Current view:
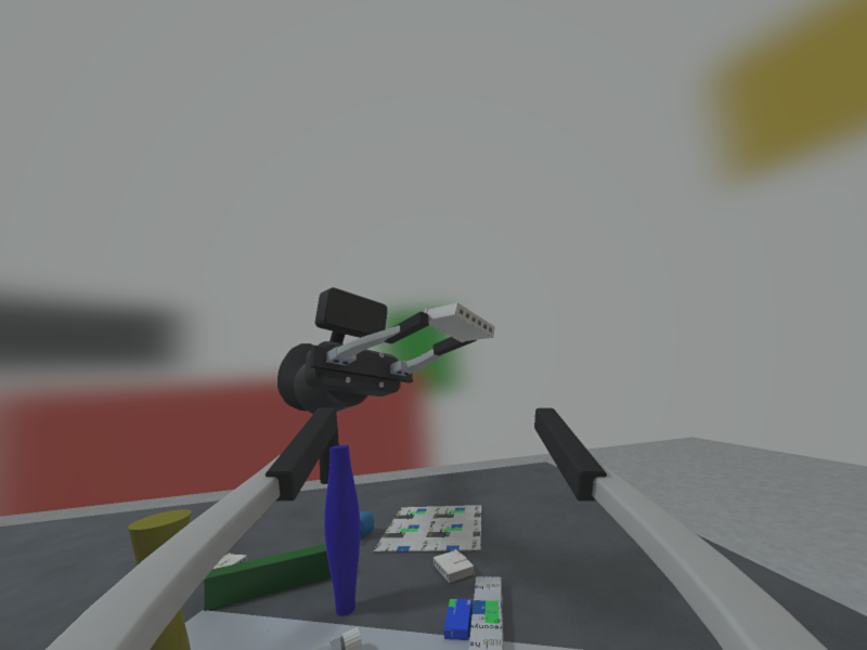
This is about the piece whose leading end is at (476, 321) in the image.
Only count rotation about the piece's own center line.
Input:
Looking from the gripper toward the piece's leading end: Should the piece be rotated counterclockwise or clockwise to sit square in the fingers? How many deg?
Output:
Clockwise, 9°
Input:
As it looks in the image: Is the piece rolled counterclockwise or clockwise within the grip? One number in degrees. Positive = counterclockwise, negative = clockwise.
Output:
-9
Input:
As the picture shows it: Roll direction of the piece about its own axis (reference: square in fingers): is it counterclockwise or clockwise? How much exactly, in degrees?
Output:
Clockwise, 9°
